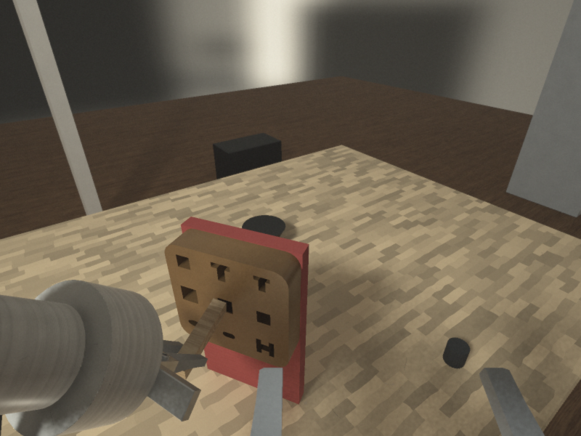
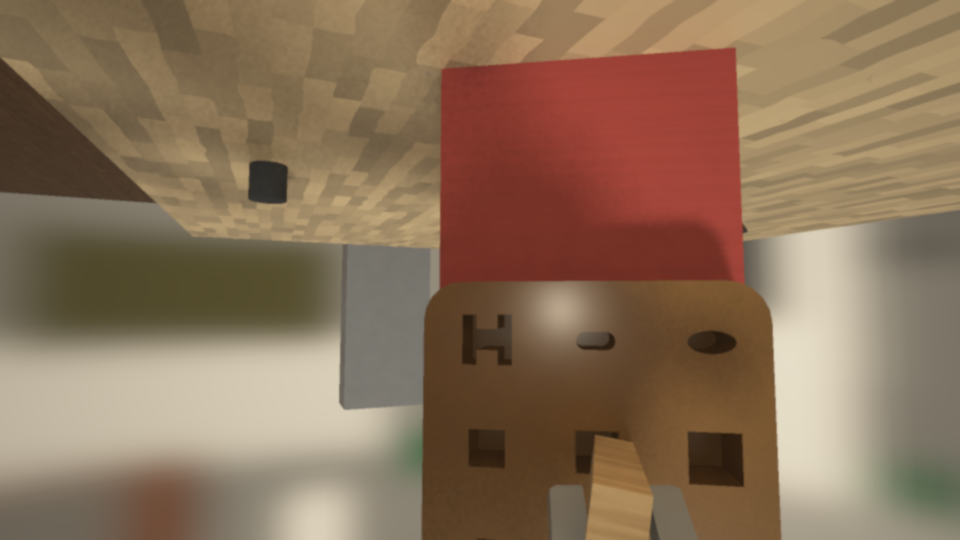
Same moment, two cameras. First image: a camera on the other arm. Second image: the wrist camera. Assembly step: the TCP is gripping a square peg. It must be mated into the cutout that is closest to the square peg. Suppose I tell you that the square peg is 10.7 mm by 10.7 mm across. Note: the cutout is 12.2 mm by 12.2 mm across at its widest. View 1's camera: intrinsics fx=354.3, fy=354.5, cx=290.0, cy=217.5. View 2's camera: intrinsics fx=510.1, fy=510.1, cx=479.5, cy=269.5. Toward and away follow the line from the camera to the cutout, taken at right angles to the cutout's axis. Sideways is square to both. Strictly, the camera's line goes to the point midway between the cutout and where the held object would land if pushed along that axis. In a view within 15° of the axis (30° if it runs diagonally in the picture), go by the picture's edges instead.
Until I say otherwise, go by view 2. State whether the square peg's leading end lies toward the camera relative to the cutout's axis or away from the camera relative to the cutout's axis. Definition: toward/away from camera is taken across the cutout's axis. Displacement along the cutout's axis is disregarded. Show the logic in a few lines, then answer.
View 2: tip at [611, 457], cutout at [597, 453]
View 1: tip at [219, 304], cutout at [225, 306]
Let g be the gap along the axis, d the offset away from view 2's camera, and s the offset to the right in view 2
s ≈ 3.6 mm
In view 2 it looks 1.8 mm out along the axis: 0.27 g + 0.96 d - 0.04 s = 1.8
In view 1 it looks 1.7 mm out along the axis: 0.82 g - 0.39 d + 0.42 s = 1.7
Solving: g = 1.1 mm, d = 1.7 mm
=> Away
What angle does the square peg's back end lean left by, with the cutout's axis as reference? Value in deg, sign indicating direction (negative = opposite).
3
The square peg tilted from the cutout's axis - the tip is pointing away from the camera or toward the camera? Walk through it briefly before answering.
If it were straight, the square peg would be seen about 16° from end-on
It's seen about 11° from end-on
Its back end leans 16 - 11 = 5° toward the camera, so its tip points away from the camera
=> Away
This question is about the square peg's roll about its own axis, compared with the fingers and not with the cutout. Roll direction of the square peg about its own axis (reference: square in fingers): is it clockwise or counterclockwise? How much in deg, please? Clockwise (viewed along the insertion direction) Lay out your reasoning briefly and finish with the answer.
Across its tip, its midline runs from [592, 453] to [630, 461]
Square in the fingers, that would run from [592, 456] to [630, 458]
So it's rolled about 9° clockwise
=> Clockwise, 9°
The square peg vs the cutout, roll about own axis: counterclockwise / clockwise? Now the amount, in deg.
Clockwise, 8°
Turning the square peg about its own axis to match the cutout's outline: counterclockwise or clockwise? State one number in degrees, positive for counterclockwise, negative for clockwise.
8
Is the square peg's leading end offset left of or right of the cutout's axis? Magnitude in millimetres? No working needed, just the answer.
Right, 3.6 mm
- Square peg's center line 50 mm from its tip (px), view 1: [184, 361]
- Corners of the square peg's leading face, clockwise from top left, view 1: [213, 298], [226, 302], [226, 311], [213, 307]
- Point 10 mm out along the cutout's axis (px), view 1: [218, 315]
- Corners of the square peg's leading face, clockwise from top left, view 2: [595, 434], [632, 442], [628, 480], [590, 472]
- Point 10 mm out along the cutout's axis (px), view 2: [599, 463]
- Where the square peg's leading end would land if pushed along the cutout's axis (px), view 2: [611, 456]
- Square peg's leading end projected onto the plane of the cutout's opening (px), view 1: [220, 304]
